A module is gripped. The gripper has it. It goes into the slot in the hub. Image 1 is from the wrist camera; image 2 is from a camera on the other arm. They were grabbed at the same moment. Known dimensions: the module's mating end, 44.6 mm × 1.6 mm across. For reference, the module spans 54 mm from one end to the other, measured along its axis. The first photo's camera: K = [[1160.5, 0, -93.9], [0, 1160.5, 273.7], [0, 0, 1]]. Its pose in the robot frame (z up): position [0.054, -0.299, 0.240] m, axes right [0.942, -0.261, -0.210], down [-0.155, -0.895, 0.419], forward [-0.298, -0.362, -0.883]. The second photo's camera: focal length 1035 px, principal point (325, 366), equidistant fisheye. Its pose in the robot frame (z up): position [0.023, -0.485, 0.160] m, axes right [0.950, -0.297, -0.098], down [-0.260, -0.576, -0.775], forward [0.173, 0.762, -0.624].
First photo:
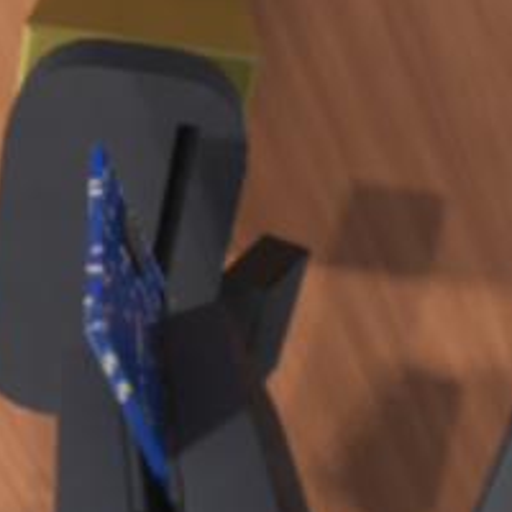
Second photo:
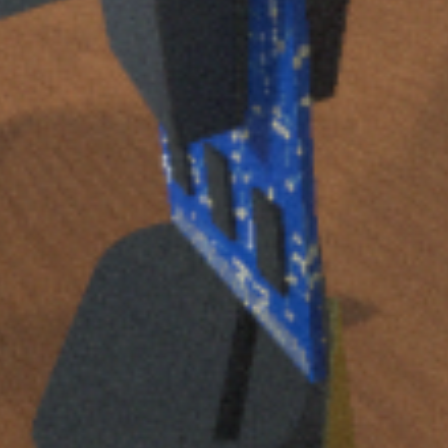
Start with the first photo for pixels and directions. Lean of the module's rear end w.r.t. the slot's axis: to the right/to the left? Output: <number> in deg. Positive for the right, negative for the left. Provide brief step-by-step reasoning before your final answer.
Leading end at (157, 277)
10 mm back along its center line: (159, 309)
If it were straight, that would be at (155, 308)
The difference has a component of 4.3 px to the right
At about 7.4 px/mm, that's 4.3 / 7.4 = 0.6 mm
Its rear end leans asin(0.6 / 10) = 3° that way, so its leading end points to the left
=> 3
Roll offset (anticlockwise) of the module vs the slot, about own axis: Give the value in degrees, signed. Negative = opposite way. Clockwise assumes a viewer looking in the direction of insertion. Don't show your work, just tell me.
32
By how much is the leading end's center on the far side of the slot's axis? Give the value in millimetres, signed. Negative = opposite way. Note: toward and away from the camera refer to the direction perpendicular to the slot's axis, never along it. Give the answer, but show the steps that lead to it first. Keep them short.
The first photo: leading end at (157, 277), slot at (159, 270)
The second photo: leading end at (239, 290), slot at (247, 325)
Let g be the gap along the axis, d the offset away from the first photo's camera, and s the offset to the right in the first photo
s ≈ -0.3 mm
In the first photo it looks 1.0 mm out along the axis: 0.42 g + 0.91 d = 1.0
In the second photo it looks 4.7 mm out along the axis: 0.81 g - 0.58 d - 0.05 s = 4.7
Solving: g = 4.9 mm, d = -1.2 mm
=> -1.2
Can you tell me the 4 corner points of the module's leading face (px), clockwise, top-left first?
(92, 149), (102, 144), (217, 396), (206, 399)
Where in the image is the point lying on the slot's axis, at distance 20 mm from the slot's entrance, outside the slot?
(156, 332)
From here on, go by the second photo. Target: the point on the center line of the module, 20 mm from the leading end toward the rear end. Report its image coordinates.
(225, 157)
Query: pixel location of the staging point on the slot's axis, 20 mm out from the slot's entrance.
(224, 197)
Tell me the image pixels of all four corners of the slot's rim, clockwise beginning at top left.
(254, 235), (275, 234), (238, 442), (211, 442)
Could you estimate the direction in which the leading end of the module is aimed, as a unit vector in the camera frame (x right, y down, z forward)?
[0.04, 0.78, 0.63]
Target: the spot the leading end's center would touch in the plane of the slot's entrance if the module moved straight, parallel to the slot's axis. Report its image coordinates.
(244, 320)
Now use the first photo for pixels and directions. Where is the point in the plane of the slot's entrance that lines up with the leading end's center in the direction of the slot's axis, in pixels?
(157, 263)
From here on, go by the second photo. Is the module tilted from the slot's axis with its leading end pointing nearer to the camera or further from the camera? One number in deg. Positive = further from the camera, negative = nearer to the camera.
1
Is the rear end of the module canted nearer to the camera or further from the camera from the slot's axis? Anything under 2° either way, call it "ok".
ok
